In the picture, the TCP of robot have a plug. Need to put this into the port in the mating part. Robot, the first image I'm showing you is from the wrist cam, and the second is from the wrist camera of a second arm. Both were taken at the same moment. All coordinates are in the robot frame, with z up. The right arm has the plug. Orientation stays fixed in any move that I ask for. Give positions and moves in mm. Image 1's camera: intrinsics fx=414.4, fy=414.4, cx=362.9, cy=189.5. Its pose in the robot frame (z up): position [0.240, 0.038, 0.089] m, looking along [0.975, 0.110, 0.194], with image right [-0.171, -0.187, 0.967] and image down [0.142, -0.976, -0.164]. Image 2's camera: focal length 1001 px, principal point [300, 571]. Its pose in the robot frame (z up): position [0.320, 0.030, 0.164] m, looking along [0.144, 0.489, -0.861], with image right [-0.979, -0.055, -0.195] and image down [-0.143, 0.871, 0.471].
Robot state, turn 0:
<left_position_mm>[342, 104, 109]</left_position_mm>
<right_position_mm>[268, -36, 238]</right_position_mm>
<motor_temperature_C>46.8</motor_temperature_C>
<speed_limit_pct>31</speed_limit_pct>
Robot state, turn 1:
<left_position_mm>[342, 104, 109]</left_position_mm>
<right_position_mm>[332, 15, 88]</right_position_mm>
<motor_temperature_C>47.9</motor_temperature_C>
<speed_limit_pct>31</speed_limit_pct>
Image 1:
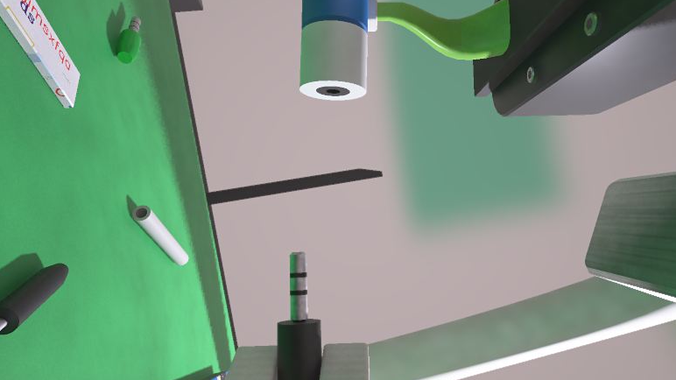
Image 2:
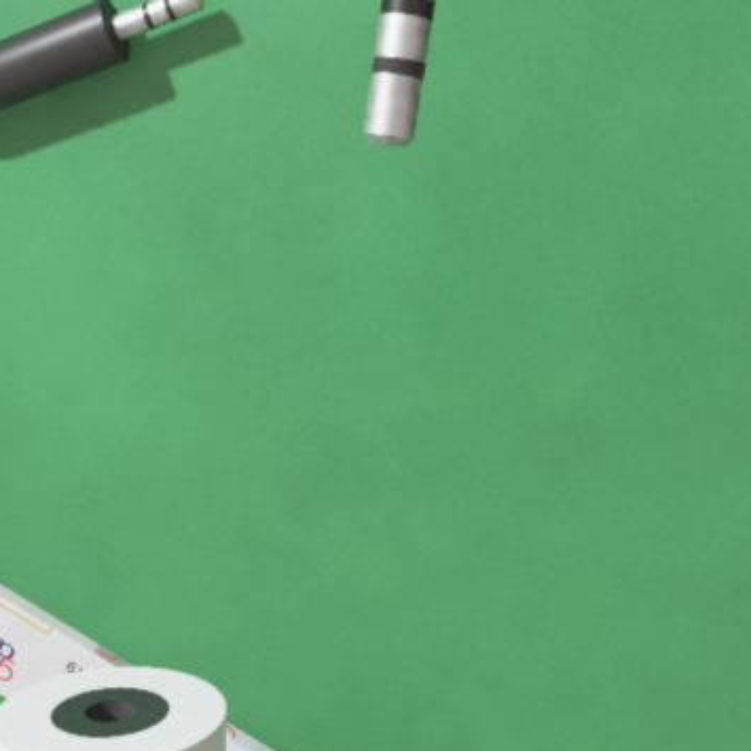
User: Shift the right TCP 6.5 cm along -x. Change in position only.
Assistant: [-65, 0, 0]
